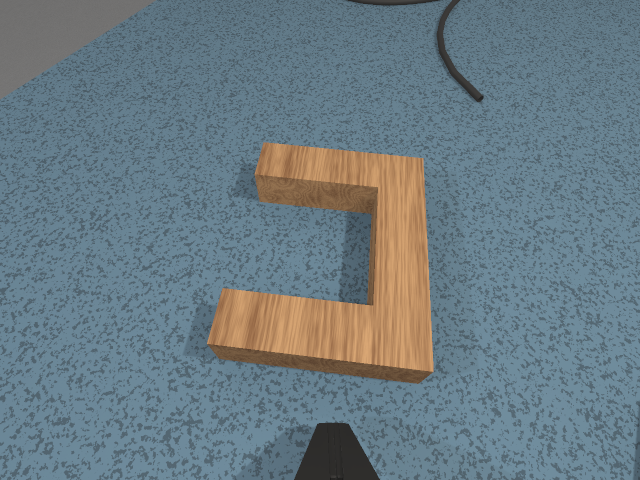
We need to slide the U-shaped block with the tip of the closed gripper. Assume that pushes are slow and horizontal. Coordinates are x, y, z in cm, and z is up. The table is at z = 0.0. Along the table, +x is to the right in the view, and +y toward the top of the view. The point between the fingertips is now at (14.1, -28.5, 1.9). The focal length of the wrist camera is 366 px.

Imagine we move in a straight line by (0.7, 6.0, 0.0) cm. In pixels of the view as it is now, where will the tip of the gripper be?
(344, 302)

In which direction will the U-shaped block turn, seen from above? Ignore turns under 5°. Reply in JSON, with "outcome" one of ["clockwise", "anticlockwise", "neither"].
{"outcome": "neither"}

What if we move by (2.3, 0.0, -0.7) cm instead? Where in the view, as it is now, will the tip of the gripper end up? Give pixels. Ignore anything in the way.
(381, 428)

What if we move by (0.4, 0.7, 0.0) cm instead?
(341, 411)

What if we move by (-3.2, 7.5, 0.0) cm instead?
(272, 275)

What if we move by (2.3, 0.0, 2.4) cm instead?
(395, 422)
